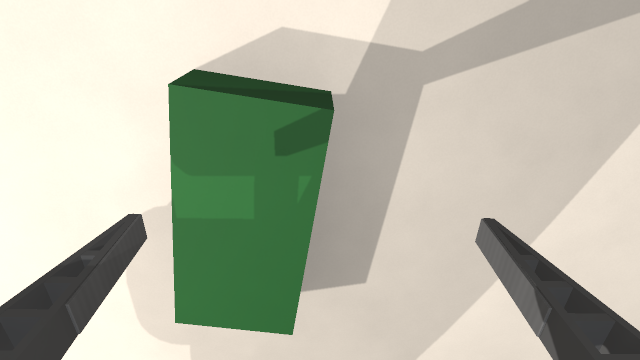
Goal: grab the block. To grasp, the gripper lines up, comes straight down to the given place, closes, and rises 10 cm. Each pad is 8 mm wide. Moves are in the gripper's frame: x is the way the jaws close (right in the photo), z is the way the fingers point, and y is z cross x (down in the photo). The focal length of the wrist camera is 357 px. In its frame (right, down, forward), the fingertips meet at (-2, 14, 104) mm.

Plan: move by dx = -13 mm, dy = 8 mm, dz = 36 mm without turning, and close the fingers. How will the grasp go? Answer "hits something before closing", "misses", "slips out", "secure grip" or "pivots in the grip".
secure grip

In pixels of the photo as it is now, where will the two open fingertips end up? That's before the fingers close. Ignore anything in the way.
(153, 189) and (403, 192)

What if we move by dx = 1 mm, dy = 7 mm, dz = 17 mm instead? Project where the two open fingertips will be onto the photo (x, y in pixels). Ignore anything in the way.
(173, 214) and (457, 218)

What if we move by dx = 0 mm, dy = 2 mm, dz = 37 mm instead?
(187, 175) and (438, 179)

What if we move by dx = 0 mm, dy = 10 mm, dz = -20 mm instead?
(118, 303) and (500, 306)

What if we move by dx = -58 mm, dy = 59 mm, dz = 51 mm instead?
(94, 265) and (293, 267)

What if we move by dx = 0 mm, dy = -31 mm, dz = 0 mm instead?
(119, 121) and (505, 128)
